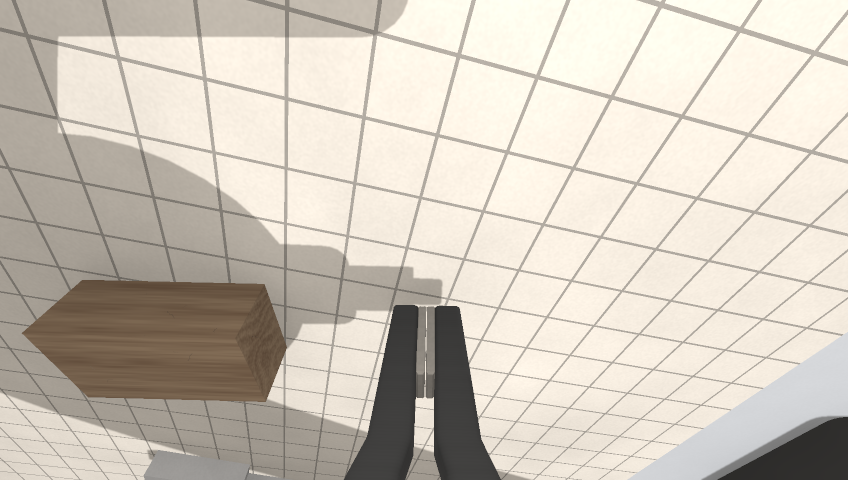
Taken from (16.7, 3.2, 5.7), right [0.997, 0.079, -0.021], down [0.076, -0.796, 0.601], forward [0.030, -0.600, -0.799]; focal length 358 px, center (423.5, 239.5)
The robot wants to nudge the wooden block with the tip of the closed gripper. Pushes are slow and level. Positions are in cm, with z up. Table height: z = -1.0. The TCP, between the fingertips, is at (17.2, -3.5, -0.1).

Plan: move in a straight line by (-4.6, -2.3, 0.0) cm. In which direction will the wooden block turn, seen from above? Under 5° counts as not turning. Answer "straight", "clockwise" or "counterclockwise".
clockwise
